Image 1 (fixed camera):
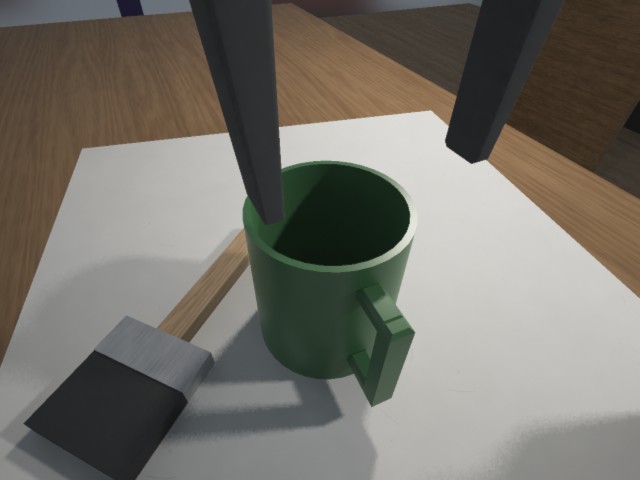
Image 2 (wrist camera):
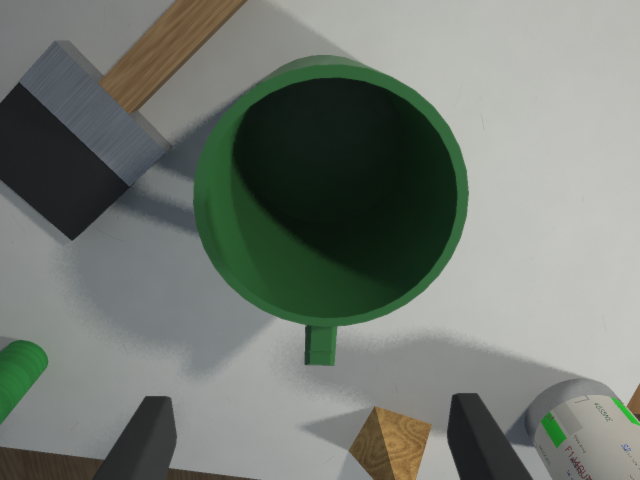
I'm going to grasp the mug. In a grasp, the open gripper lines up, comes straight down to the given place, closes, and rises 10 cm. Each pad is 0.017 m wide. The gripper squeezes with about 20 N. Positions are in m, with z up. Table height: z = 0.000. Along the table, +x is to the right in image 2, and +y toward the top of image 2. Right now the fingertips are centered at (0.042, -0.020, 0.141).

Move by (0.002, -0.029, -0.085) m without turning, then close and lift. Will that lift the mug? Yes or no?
Yes

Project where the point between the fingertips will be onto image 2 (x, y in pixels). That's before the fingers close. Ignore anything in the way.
(316, 327)

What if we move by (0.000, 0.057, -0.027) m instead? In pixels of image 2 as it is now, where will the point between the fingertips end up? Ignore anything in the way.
(310, 175)

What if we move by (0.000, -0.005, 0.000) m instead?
(312, 432)
